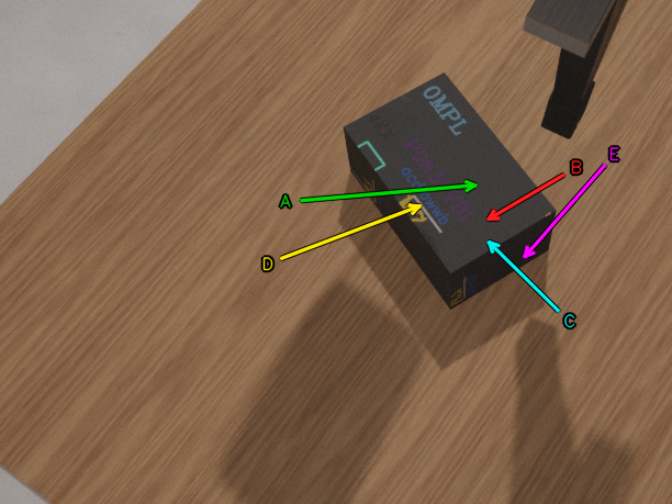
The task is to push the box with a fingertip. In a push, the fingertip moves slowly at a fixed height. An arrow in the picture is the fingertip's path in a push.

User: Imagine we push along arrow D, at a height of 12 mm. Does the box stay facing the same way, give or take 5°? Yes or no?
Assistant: Yes
